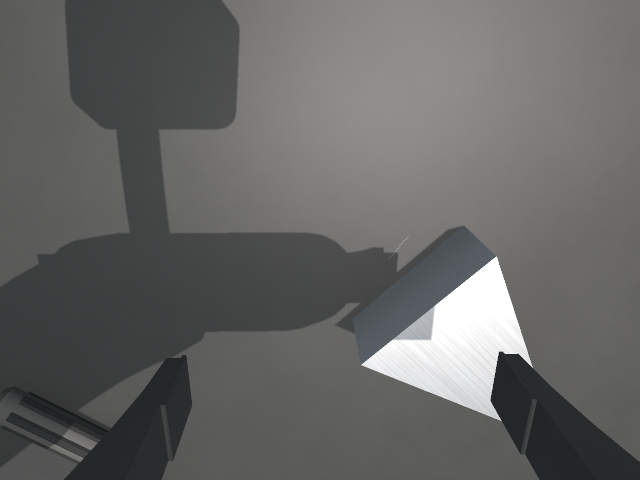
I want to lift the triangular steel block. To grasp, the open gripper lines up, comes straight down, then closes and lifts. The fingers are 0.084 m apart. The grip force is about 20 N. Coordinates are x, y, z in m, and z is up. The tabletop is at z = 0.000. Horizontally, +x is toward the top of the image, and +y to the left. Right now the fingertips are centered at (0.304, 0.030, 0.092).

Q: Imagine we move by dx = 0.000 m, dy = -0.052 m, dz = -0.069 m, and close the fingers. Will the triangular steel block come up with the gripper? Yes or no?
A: No
